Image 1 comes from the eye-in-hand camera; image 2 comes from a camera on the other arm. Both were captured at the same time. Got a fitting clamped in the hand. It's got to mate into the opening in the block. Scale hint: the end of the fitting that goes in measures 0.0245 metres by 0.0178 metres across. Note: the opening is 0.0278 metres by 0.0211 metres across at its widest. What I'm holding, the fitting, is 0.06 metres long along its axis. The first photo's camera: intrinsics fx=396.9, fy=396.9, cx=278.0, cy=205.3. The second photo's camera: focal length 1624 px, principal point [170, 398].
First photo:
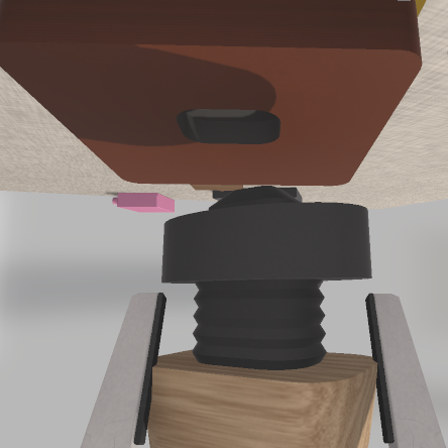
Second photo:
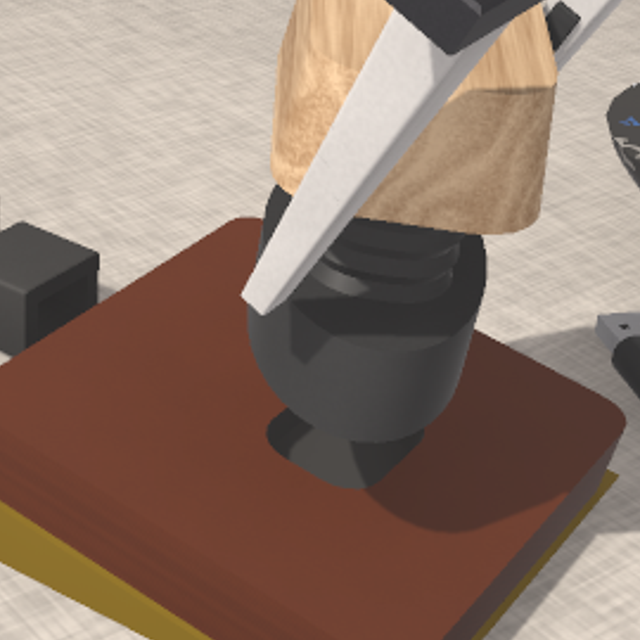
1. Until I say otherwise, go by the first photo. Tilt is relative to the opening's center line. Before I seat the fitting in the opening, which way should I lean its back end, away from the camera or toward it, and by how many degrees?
Toward the camera, by 3 degrees.
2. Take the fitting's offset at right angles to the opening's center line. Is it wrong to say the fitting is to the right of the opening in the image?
No
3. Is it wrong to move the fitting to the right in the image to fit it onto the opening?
Yes
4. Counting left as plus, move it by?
8.0 mm
